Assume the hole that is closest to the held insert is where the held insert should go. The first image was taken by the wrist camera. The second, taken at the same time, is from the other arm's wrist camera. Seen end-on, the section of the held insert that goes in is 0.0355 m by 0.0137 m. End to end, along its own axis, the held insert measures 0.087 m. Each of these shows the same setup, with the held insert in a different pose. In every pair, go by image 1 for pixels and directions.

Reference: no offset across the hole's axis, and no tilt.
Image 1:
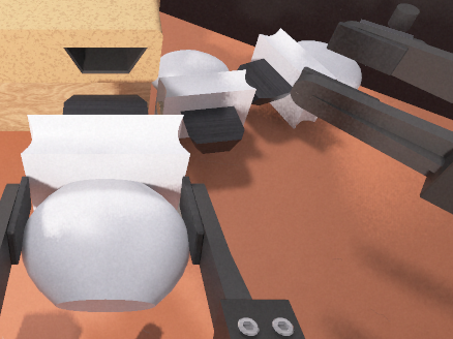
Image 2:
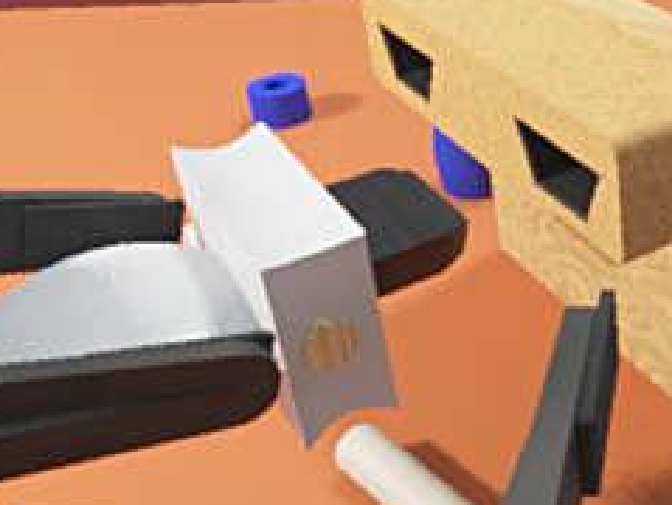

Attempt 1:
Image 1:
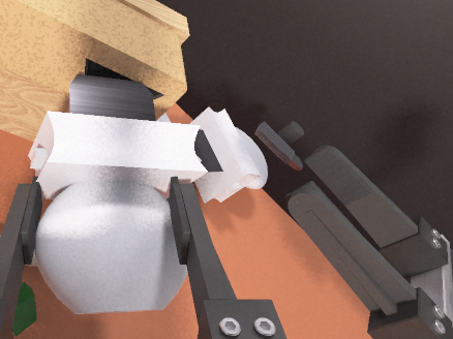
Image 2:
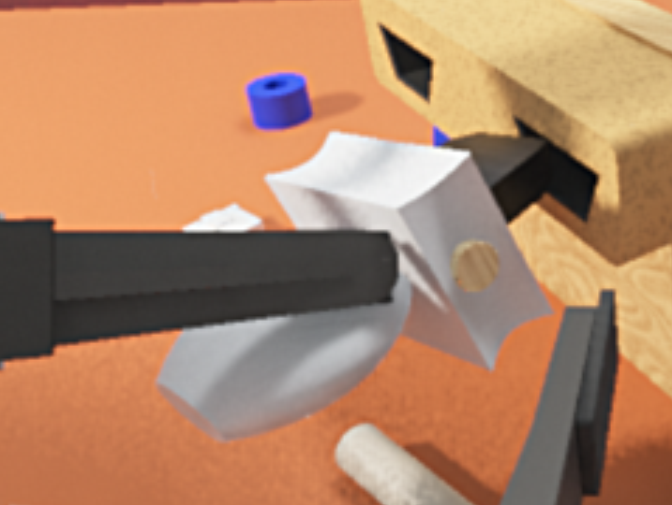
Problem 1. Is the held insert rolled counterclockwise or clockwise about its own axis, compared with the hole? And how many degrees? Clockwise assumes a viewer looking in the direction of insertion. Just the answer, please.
13° counterclockwise

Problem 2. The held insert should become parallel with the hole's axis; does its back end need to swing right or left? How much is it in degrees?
5° left

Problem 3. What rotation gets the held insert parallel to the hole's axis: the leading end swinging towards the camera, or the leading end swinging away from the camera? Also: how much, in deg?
17° away

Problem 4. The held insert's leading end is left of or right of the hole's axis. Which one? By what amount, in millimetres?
4.5 mm left
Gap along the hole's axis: 4.8 mm

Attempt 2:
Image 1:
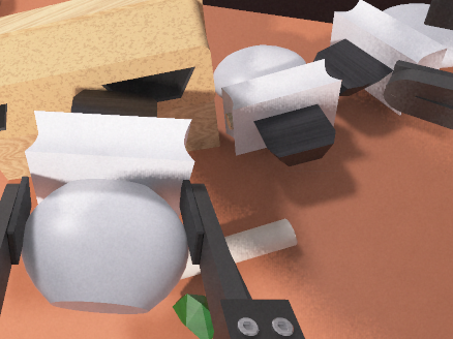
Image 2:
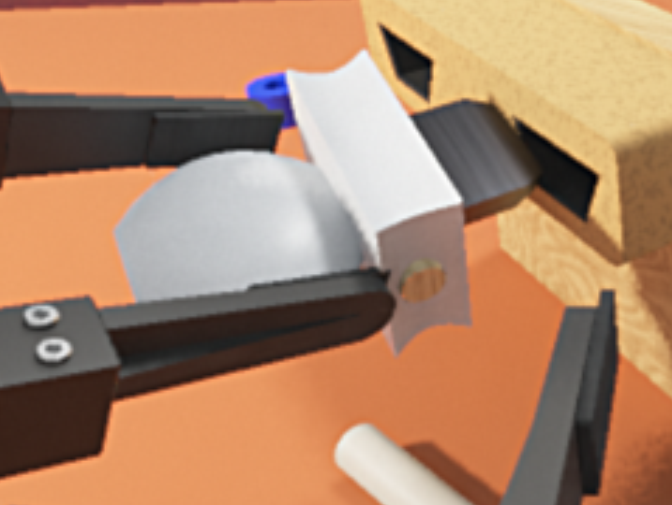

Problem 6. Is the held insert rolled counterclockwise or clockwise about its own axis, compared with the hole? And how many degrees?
15° clockwise

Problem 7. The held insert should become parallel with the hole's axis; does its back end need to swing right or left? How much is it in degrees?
4° right

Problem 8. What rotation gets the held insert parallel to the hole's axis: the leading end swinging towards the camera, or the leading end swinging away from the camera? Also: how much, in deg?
3° away

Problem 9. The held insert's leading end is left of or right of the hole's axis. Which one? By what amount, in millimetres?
15.8 mm left
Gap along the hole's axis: 1.1 mm

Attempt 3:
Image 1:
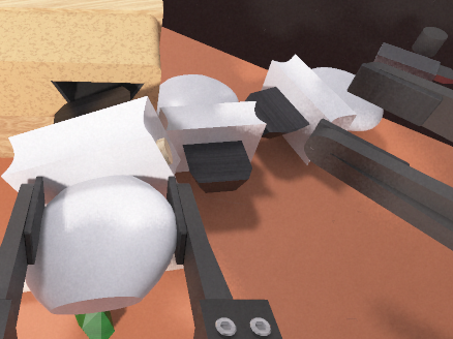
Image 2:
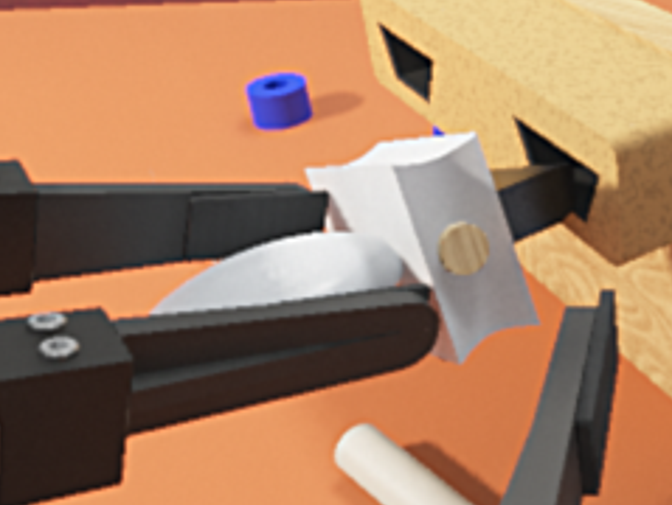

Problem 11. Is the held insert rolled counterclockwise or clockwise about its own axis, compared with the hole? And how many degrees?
24° counterclockwise

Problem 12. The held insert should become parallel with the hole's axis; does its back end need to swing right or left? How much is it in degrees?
2° left

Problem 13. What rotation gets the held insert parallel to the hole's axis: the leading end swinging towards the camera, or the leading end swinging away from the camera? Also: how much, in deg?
0°

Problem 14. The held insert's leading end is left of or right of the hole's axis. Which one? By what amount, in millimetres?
0.3 mm right
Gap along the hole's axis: 1.6 mm
